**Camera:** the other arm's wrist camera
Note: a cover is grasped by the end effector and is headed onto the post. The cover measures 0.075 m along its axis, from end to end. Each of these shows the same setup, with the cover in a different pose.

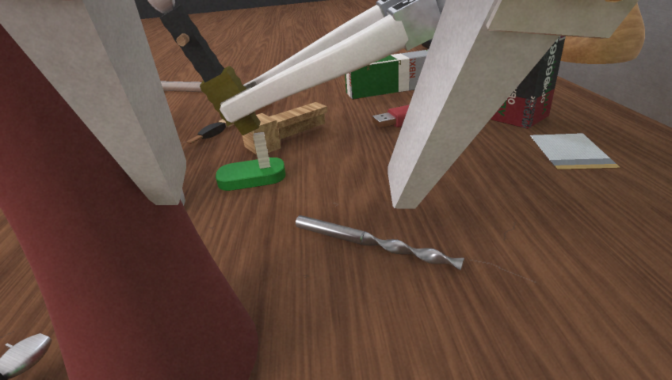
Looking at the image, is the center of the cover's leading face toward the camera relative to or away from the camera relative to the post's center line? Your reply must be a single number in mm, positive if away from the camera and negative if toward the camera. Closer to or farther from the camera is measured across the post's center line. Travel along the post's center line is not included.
-2

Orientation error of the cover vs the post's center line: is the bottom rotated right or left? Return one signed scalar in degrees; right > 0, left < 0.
22

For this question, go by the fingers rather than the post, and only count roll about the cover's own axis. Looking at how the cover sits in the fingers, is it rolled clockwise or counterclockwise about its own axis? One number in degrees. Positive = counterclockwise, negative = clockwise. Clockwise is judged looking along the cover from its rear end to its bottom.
-3

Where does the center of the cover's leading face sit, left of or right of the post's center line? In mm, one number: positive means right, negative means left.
-3

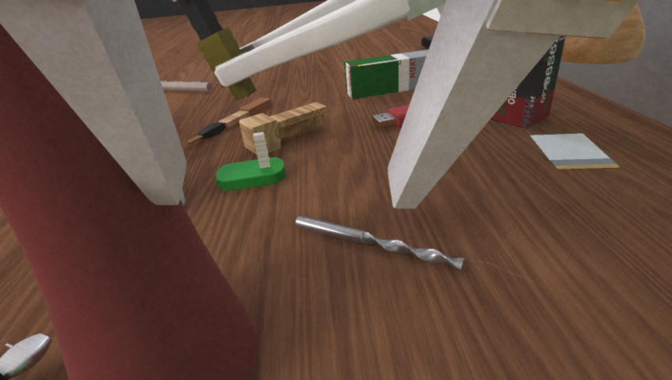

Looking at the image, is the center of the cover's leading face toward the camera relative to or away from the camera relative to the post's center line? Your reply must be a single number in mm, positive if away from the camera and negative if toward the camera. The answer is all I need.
4

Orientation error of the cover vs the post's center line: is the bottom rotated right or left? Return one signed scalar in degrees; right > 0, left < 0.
19

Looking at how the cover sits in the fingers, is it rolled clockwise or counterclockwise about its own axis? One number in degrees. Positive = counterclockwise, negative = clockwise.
-28

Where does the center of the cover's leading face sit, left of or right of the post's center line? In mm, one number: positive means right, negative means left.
-2

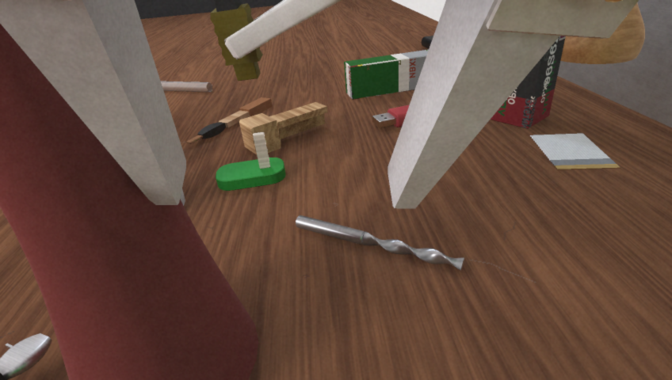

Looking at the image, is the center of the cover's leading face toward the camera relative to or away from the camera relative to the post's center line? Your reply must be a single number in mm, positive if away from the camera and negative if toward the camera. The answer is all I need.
-1

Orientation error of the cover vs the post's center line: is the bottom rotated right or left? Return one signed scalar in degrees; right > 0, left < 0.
5

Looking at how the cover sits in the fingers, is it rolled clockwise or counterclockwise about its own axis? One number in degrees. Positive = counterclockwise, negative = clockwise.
-13

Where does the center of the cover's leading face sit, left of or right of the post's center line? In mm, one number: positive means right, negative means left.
1

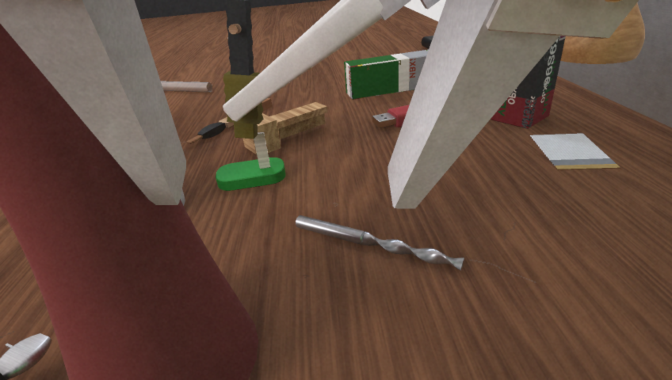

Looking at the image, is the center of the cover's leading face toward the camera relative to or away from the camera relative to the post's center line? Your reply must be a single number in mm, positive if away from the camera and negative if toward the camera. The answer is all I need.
-4

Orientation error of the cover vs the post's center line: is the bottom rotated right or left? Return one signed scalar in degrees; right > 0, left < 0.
-8

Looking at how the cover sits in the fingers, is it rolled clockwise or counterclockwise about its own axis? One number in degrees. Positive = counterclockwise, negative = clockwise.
6

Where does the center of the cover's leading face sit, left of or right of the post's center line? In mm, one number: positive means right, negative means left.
-6

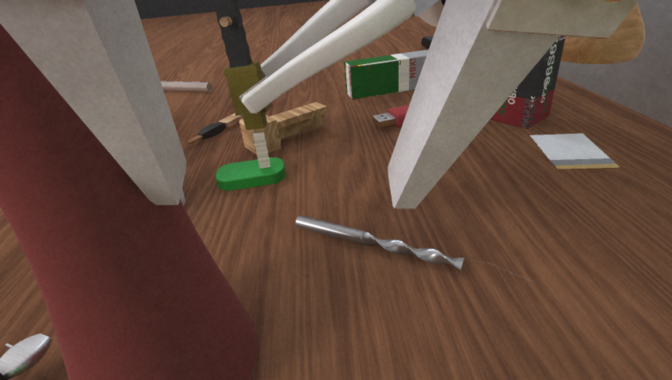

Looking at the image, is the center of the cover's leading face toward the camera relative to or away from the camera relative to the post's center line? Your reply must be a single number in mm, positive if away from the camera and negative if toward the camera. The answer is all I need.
0

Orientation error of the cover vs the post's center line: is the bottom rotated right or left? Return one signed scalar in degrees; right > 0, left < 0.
3

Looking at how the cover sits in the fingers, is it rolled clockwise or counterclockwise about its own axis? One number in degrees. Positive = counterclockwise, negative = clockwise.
-25

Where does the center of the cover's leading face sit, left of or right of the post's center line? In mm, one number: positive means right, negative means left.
0

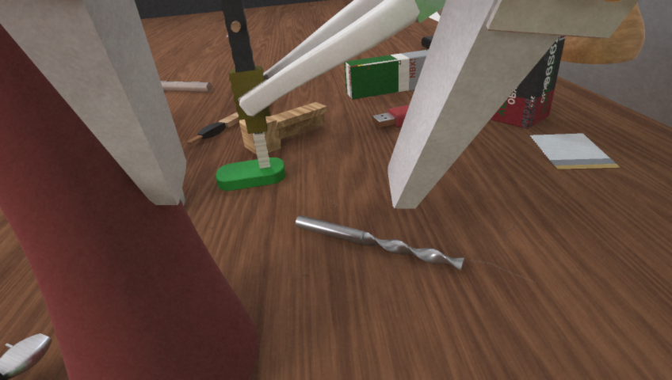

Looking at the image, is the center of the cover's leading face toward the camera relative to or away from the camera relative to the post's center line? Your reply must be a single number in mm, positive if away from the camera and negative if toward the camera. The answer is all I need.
0

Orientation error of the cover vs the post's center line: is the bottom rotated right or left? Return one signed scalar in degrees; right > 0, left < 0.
0

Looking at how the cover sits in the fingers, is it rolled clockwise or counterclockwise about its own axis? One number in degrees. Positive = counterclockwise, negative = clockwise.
0

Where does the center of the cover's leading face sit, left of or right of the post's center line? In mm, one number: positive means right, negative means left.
0

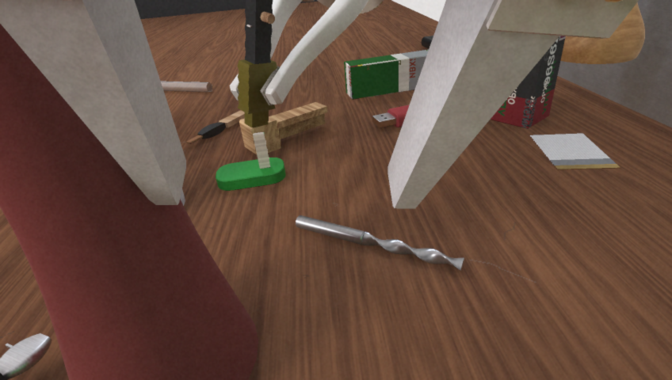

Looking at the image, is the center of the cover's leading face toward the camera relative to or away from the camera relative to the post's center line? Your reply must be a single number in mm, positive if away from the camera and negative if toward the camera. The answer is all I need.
-3

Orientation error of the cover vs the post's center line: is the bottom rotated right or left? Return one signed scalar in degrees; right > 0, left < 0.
-12

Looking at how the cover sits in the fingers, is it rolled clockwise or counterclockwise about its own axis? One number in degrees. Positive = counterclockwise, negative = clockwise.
-16
